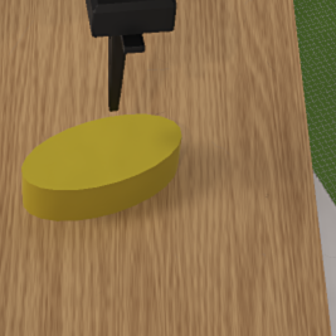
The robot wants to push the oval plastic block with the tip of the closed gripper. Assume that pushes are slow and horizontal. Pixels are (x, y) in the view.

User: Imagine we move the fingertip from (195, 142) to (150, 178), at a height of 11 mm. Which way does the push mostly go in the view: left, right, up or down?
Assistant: left

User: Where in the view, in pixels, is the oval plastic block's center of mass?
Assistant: (101, 167)

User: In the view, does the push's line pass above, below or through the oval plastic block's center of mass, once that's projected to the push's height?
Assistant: Below it

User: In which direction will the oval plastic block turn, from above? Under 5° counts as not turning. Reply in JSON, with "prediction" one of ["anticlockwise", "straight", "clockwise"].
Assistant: {"prediction": "clockwise"}
